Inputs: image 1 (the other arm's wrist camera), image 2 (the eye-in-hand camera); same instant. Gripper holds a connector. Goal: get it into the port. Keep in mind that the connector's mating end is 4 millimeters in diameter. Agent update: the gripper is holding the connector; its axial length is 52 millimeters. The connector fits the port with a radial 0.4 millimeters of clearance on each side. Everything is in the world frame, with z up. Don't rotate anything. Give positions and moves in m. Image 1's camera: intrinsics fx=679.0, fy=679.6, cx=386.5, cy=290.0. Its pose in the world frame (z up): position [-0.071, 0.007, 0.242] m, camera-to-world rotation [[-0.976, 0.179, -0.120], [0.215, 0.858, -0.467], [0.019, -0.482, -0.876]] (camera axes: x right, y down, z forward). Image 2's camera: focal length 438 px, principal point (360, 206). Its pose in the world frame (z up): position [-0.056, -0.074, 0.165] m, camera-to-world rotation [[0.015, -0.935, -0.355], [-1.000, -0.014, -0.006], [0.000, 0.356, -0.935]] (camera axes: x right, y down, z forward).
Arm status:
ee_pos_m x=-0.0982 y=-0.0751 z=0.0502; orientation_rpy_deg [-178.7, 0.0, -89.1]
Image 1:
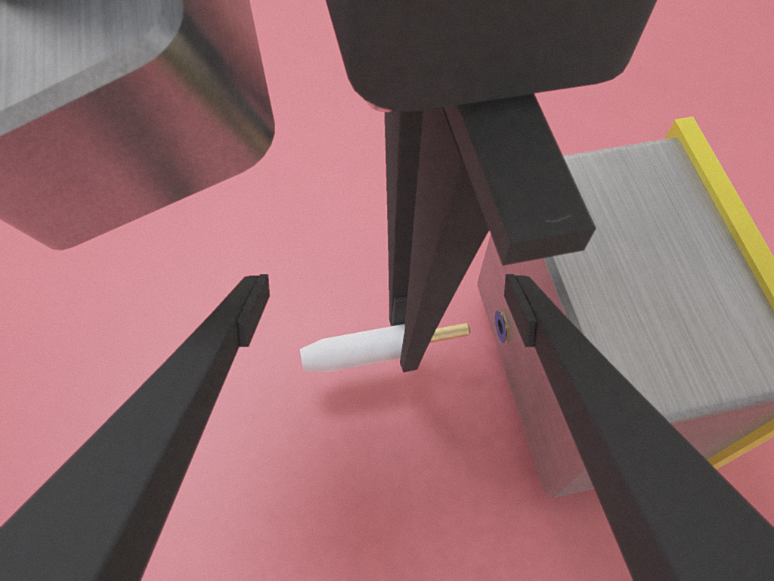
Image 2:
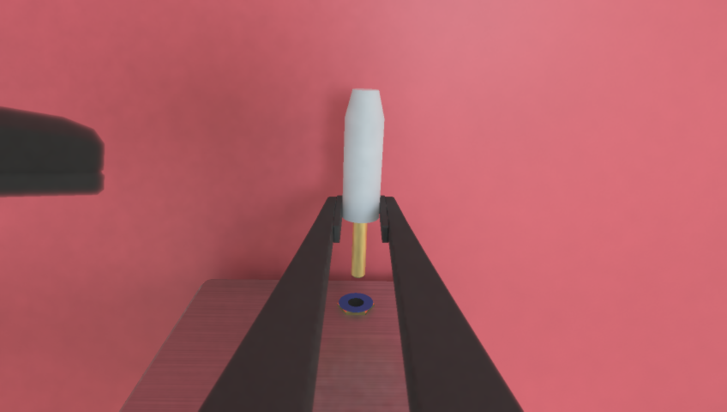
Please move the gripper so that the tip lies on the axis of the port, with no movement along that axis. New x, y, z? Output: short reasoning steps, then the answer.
Now at x=-0.0982 y=-0.0751 z=0.0502
Move by x=0.0000 y=0.0005 z=-0.0019
x: -0.0982 + 0.0000 = -0.0982
y: -0.0751 + 0.0005 = -0.0746
z: 0.0502 - 0.0019 = 0.0483
Answer: x=-0.0982 y=-0.0746 z=0.0483
